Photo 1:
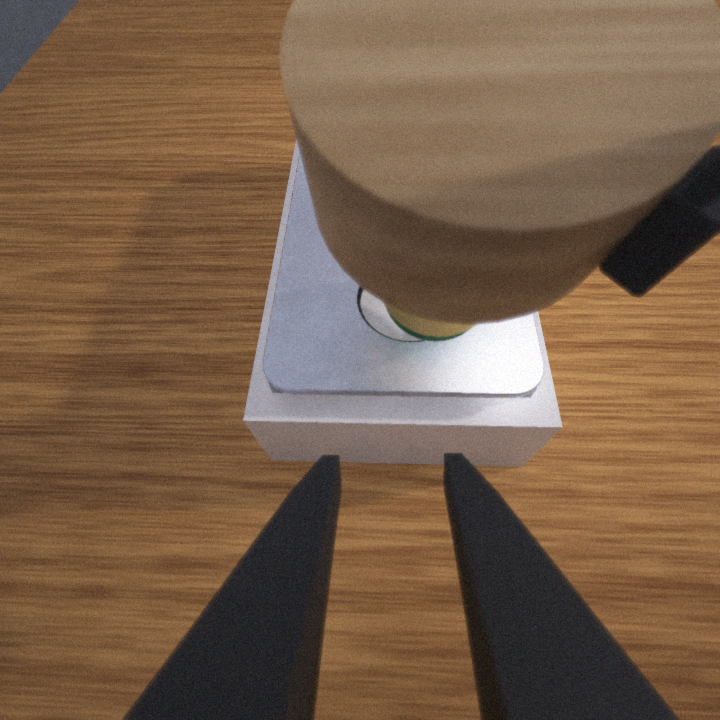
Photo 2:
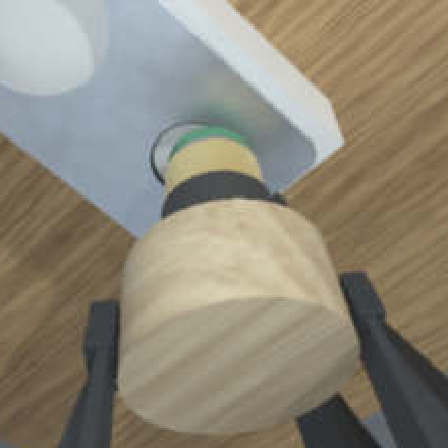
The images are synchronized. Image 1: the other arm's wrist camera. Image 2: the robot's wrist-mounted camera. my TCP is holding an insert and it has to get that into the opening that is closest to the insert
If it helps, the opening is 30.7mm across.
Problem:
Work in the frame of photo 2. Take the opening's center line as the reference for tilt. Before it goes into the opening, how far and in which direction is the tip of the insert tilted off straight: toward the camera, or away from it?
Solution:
8° toward the camera

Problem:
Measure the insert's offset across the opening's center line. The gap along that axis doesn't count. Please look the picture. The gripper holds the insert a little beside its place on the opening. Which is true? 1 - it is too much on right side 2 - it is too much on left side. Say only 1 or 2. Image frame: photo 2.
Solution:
1

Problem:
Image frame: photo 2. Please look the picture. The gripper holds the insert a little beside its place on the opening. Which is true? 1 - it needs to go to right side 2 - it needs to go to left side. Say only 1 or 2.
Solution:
2

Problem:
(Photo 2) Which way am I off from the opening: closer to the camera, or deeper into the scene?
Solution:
Closer to the camera.

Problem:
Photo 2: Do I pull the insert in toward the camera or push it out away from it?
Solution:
Push it out away from the camera, 4.6 mm.

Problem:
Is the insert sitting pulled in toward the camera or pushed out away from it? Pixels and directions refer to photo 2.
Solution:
Pulled in toward the camera, 4.6 mm.

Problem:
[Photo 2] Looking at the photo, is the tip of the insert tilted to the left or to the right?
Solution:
To the left.

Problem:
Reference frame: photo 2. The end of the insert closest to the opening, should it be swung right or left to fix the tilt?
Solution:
It should be swung right.

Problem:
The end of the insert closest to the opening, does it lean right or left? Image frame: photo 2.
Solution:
It leans left.
